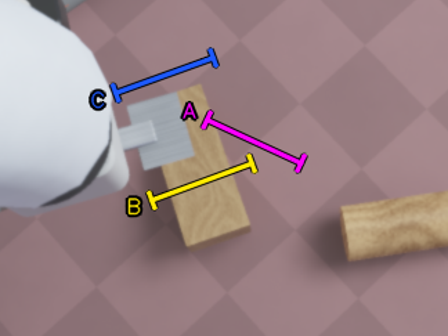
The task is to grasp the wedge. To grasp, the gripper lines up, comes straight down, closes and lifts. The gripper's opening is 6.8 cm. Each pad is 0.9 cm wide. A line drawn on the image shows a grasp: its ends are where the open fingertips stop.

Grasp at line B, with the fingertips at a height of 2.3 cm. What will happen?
It's held firmly, and lifts cleanly.
